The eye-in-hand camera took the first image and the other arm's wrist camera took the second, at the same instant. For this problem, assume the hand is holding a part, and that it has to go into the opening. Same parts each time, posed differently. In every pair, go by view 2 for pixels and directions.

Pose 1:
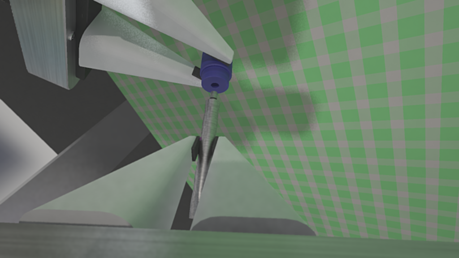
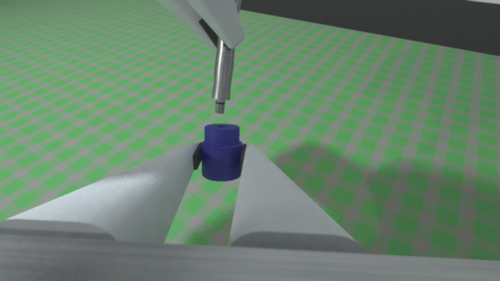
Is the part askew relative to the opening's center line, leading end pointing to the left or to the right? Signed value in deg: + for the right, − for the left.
-6.0
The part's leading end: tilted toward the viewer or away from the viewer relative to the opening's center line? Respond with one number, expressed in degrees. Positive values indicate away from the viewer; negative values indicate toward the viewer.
0.8
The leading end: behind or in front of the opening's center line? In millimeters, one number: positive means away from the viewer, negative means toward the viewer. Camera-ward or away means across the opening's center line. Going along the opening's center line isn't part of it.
-0.5
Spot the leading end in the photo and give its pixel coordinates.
(219, 113)

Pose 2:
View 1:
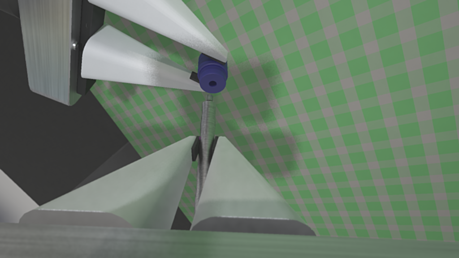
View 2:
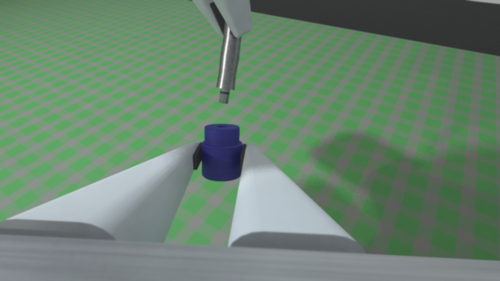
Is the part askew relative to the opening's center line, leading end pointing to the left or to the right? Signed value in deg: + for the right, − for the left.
-7.8
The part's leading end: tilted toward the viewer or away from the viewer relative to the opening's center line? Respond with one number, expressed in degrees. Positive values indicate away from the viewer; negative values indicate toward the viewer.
-0.1
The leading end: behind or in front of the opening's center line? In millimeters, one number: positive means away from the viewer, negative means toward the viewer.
-1.9
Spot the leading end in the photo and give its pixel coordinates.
(223, 103)

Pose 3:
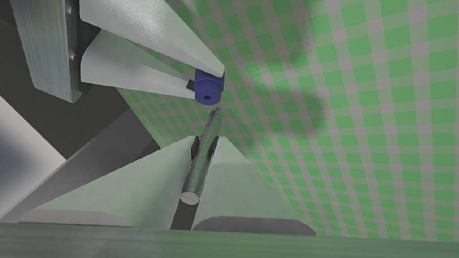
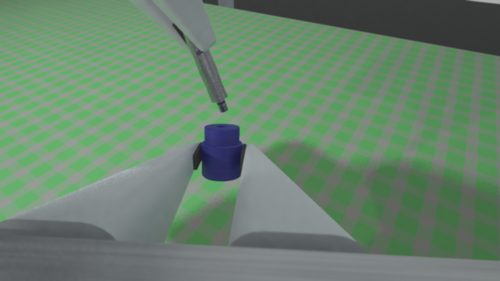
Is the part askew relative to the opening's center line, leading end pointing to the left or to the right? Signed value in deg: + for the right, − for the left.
21.0
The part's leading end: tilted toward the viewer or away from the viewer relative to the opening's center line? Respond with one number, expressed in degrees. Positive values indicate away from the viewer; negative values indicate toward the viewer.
13.9
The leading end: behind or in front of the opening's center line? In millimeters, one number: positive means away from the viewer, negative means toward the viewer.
7.6
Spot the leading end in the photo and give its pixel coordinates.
(224, 110)

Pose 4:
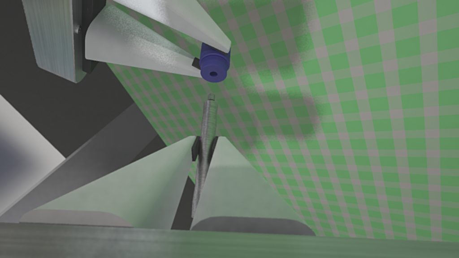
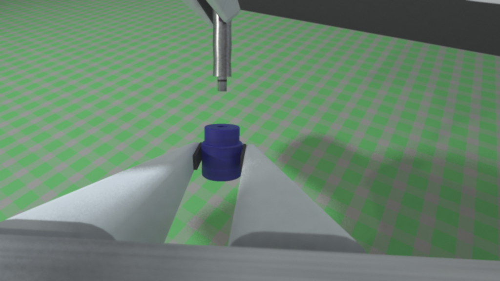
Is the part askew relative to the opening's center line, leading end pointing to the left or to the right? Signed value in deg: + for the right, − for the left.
0.0
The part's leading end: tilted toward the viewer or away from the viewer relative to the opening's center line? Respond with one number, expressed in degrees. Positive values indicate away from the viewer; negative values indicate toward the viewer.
0.0
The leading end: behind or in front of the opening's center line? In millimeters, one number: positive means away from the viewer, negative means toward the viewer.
0.0
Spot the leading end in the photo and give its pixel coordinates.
(222, 91)

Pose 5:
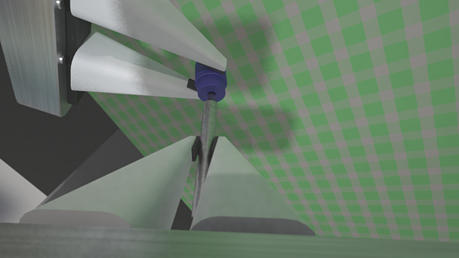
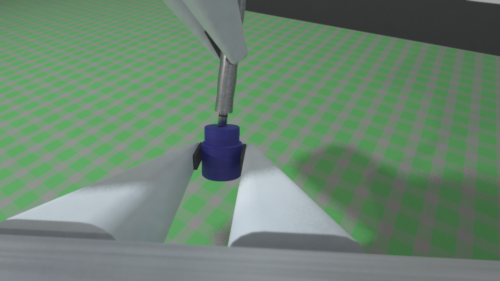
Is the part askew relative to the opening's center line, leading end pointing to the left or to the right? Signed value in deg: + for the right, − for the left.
-6.0
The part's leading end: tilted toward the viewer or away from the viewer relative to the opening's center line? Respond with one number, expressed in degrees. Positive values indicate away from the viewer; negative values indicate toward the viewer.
4.9
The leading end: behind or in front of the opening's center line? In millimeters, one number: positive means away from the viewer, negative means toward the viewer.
0.0
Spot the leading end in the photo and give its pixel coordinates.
(222, 124)
